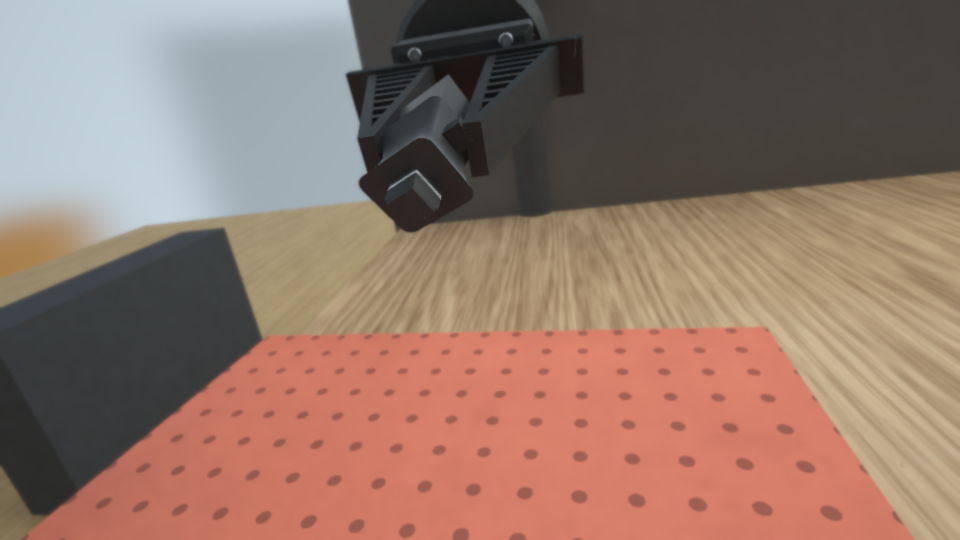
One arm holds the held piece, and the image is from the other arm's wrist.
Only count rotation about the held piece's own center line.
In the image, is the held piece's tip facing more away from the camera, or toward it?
toward
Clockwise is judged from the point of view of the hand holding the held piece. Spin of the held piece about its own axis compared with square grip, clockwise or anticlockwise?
clockwise
